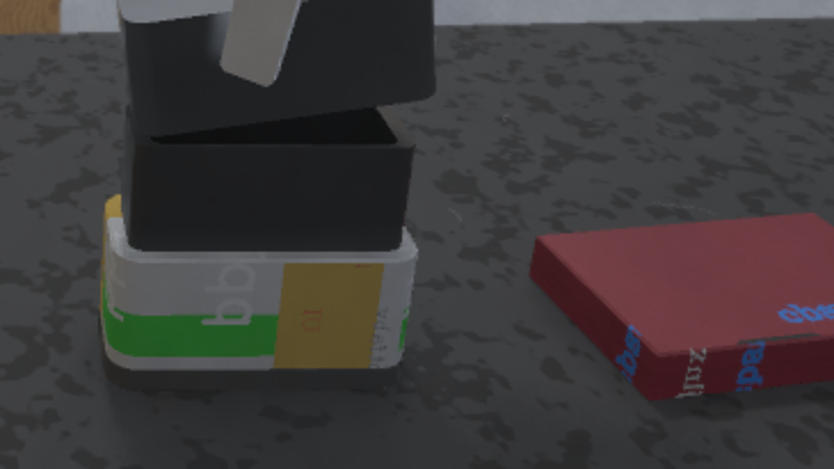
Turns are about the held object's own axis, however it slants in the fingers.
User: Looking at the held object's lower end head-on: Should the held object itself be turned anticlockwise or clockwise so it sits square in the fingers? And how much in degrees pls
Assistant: anticlockwise, 28 degrees
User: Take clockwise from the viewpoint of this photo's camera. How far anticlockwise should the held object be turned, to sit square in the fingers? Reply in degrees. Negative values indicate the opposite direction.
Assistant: -28
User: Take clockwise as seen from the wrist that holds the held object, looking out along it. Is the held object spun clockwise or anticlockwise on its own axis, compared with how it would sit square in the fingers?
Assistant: anticlockwise
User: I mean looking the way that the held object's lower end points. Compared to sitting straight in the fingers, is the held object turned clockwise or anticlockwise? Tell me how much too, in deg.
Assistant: anticlockwise, 28 degrees
